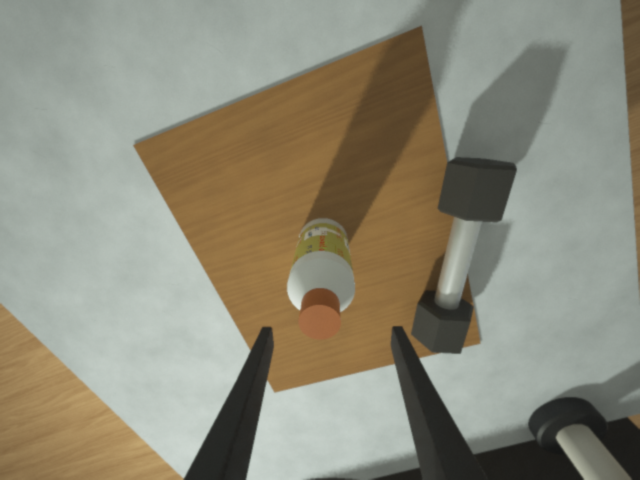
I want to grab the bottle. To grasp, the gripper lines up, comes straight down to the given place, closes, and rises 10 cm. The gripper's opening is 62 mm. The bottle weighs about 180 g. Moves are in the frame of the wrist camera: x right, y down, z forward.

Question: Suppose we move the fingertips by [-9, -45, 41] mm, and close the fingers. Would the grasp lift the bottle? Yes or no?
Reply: No
